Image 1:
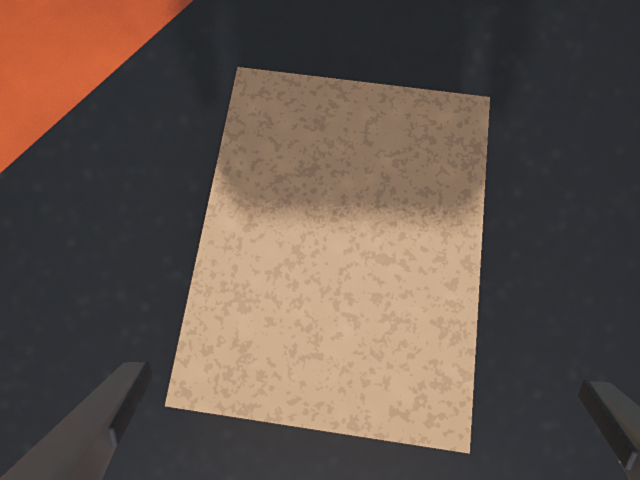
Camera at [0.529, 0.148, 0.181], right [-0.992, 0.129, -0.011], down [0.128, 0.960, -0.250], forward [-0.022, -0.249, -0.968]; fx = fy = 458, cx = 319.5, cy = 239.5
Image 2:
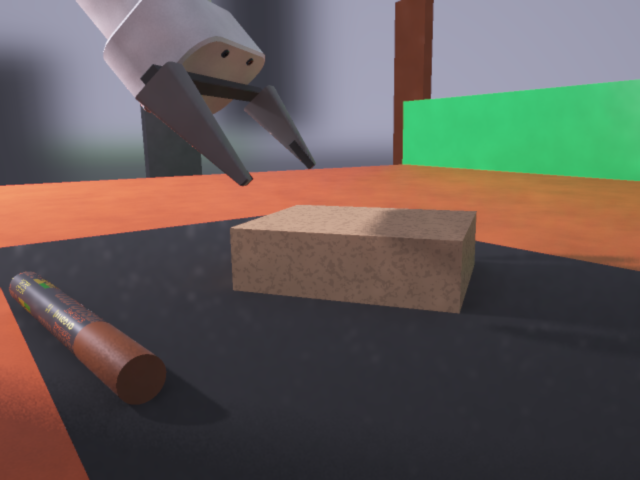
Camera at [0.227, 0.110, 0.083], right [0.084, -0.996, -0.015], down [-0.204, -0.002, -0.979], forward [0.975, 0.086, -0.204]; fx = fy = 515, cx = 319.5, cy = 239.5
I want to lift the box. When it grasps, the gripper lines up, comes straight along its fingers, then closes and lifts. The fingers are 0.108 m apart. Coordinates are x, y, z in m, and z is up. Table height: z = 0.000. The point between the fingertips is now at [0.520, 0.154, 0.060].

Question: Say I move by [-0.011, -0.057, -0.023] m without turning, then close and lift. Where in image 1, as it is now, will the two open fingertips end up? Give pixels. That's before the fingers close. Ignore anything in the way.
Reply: [203, 188] and [528, 199]

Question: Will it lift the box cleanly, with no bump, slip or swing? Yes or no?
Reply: No

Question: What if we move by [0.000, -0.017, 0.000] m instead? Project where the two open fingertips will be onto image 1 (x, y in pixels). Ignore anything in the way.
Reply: [149, 304] and [562, 321]

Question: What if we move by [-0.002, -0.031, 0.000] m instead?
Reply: [154, 250] and [555, 265]

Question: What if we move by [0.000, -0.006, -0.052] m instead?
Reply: [202, 350] and [498, 362]
